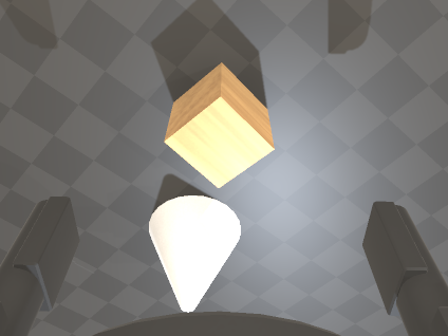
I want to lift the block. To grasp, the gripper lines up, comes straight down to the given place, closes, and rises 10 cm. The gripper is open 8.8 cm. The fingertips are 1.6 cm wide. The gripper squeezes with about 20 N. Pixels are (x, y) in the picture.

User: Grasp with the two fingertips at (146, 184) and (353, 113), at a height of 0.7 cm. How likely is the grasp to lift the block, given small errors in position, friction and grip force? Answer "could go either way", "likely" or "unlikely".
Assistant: could go either way
